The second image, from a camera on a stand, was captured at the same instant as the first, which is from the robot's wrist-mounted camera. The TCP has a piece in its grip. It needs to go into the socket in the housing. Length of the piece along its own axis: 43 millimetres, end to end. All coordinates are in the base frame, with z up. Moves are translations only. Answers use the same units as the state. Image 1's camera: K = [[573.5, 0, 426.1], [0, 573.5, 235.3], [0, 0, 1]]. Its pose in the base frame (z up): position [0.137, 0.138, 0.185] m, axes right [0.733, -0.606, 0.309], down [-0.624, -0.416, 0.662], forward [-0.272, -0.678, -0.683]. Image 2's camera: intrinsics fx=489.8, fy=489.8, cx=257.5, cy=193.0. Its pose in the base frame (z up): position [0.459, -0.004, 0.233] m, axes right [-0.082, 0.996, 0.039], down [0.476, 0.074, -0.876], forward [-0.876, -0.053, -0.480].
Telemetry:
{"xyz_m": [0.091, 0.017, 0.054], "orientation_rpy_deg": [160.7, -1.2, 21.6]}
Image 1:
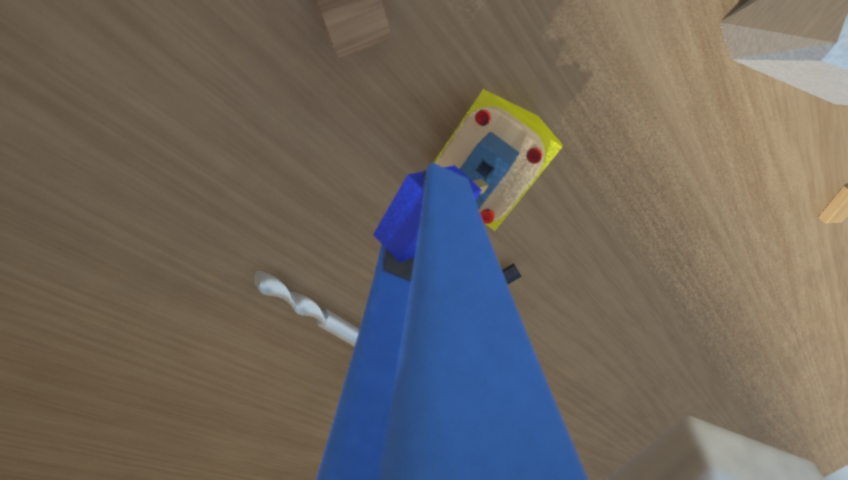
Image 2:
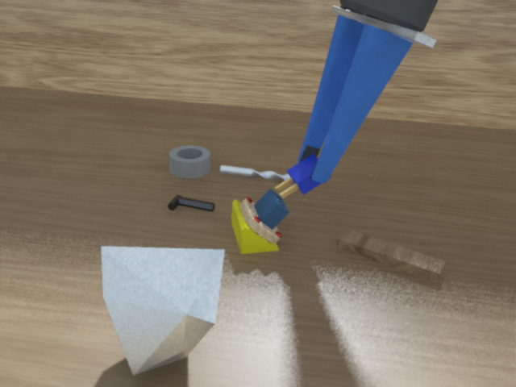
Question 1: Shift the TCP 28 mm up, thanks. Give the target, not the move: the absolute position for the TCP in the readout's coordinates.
[0.091, 0.017, 0.082]
